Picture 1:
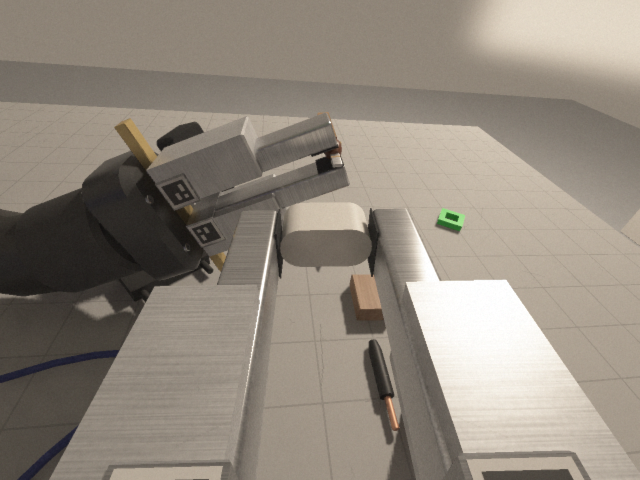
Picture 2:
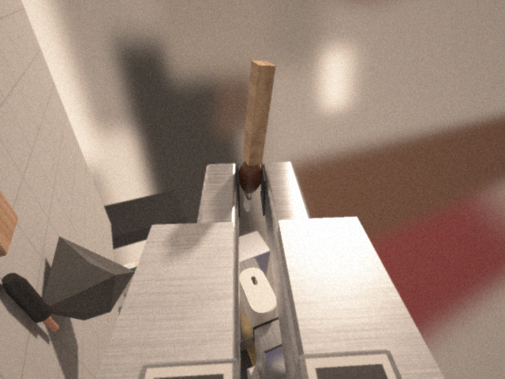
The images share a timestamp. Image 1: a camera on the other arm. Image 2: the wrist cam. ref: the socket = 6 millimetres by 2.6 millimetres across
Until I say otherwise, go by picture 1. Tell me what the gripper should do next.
Tilt the grasped insert's tail end 4° to the right and 7° away from the viewer, pivoting on its tip. Move the grasped insert 3 mm to the left and 2 mm toward the viewer. Then guide it straight in.
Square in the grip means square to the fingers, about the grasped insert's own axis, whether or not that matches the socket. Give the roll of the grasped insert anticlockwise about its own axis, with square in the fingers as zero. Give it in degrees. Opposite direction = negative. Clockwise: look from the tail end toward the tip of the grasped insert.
17
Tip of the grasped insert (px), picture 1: [337, 165]
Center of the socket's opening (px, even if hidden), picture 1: [338, 218]
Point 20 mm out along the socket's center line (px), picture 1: [335, 193]
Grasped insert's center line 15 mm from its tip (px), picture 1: [333, 151]
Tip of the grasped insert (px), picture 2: [246, 208]
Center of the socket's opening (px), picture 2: [254, 280]
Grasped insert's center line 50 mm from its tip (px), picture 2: [258, 106]
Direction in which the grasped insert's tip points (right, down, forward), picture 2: [-0.10, 0.80, 0.59]
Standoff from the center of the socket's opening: 53 mm
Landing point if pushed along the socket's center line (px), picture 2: [249, 277]
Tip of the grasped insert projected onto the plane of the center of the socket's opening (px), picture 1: [346, 221]
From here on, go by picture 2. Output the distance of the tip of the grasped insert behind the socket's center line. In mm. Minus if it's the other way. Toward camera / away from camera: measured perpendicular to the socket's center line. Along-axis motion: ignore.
2
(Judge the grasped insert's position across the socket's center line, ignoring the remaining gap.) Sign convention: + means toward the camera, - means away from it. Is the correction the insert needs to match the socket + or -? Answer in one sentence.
The correction is +.
